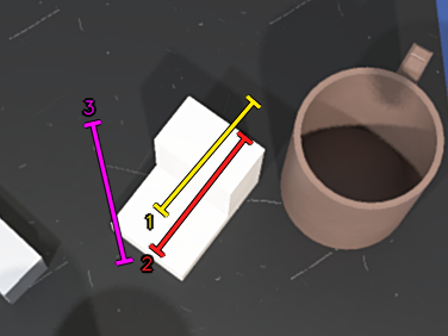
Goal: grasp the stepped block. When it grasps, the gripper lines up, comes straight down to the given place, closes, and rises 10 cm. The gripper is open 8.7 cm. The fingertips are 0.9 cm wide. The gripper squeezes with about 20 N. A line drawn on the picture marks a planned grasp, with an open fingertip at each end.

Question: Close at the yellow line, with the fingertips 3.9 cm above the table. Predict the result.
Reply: It's held firmly, and lifts cleanly.
